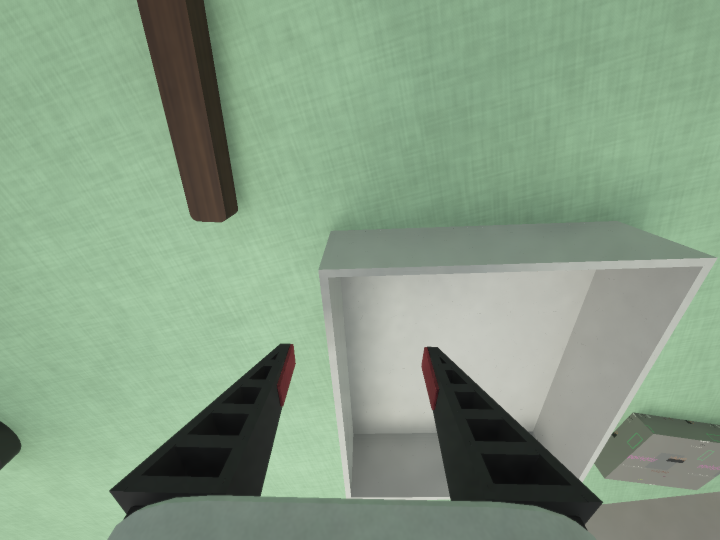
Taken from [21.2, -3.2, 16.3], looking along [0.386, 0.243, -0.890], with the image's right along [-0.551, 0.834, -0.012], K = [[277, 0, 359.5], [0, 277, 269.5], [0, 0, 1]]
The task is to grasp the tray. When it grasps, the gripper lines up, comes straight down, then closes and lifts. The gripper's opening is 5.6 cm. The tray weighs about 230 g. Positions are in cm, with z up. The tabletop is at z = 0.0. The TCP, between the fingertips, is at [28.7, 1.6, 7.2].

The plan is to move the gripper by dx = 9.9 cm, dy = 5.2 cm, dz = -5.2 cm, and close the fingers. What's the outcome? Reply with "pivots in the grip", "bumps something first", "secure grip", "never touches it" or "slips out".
secure grip

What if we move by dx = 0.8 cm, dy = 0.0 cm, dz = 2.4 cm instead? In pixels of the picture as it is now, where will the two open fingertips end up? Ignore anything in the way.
[270, 413] and [420, 417]

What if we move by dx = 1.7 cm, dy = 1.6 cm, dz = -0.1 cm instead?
[309, 388] and [425, 391]

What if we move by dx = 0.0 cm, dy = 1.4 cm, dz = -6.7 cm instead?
[335, 289] and [419, 291]

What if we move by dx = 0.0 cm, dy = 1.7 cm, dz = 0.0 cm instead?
[329, 369] and [452, 372]
